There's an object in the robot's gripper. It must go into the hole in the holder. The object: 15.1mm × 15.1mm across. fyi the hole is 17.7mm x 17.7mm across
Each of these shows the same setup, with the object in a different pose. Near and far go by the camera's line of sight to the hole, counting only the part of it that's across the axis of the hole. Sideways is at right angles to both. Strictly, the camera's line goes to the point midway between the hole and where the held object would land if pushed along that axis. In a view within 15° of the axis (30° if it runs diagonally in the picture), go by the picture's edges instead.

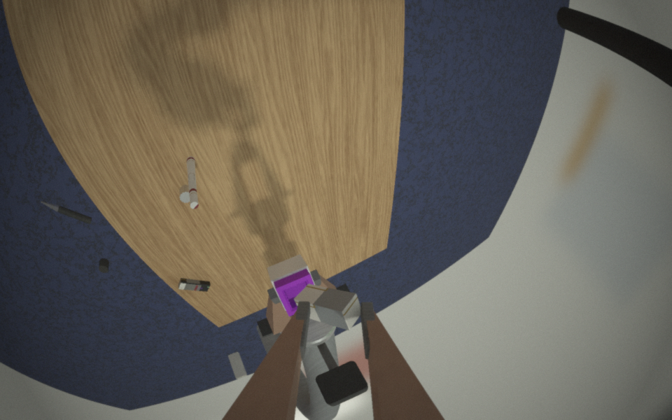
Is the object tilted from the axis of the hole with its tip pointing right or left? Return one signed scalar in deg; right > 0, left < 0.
-34
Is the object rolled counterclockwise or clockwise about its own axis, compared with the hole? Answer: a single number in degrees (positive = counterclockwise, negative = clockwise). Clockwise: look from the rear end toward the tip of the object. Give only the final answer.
2
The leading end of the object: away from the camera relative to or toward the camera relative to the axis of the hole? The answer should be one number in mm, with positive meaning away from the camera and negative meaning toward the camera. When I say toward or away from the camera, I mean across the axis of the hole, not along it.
-13.7
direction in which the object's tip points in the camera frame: [-0.80, 0.02, 0.60]

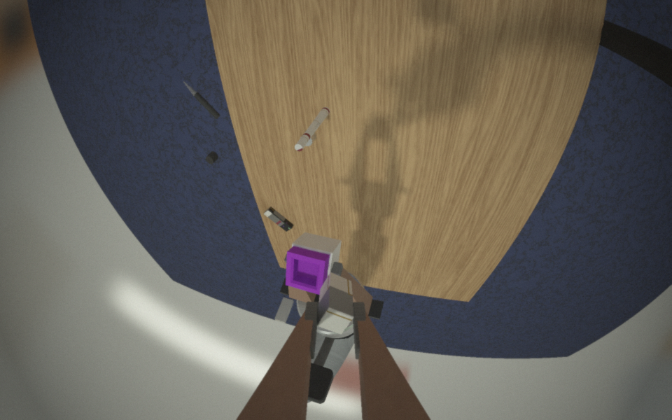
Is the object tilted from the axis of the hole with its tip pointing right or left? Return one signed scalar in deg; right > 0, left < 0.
-15
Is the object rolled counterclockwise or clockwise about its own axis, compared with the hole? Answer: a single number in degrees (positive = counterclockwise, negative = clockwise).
-20
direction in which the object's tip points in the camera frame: [0.00, -0.31, 0.95]

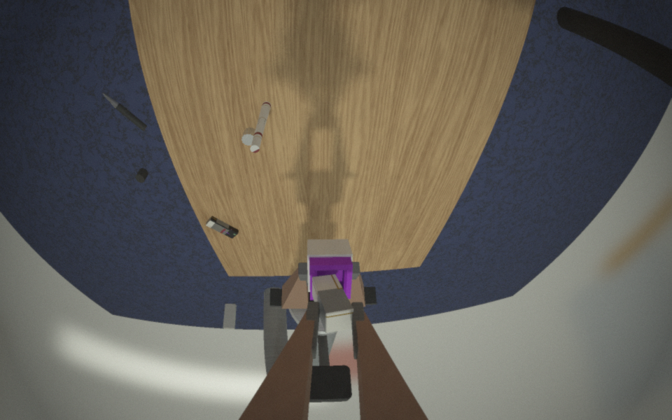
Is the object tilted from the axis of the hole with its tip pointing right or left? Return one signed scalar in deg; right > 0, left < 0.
-11
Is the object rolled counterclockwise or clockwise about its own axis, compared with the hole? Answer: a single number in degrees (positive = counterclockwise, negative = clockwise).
0
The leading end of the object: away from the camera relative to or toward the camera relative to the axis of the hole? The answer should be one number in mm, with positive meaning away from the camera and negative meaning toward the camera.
-0.6
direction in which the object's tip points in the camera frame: [-0.28, -0.32, 0.91]

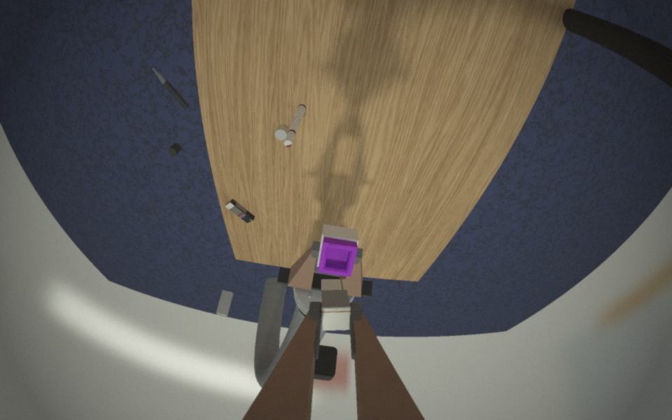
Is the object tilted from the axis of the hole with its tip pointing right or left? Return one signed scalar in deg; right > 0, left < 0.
-3
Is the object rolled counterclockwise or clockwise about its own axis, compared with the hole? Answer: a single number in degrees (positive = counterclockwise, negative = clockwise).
10
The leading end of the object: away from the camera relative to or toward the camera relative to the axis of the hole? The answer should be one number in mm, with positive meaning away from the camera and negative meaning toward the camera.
-0.5
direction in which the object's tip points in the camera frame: [-0.05, -0.17, 0.98]

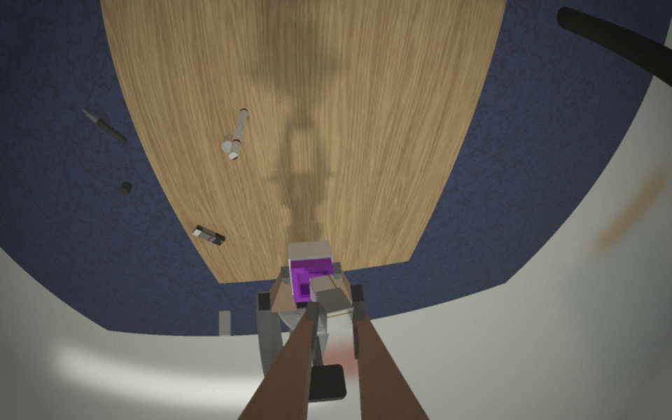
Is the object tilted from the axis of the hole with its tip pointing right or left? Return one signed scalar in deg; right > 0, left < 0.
-11
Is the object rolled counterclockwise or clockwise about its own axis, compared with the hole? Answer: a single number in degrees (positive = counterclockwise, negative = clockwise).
-2
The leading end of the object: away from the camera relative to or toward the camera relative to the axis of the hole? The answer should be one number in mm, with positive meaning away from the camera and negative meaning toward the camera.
-2.1
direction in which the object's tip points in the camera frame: [-0.34, -0.30, 0.89]

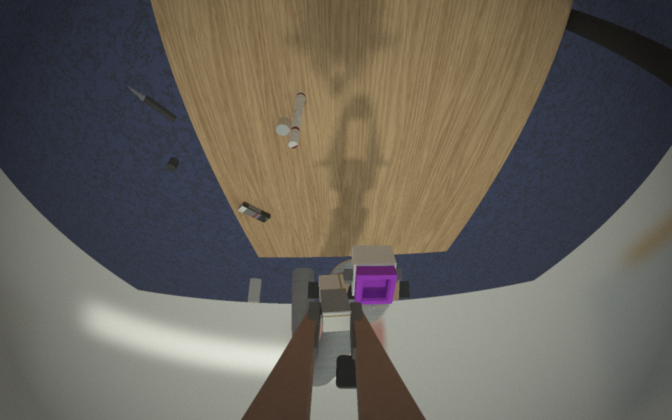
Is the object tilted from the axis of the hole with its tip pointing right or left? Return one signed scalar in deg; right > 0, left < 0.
-7
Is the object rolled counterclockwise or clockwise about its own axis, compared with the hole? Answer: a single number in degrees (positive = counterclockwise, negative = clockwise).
-1
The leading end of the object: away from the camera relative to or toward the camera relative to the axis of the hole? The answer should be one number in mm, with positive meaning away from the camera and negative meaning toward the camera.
-15.2
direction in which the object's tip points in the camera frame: [-0.11, -0.34, 0.94]
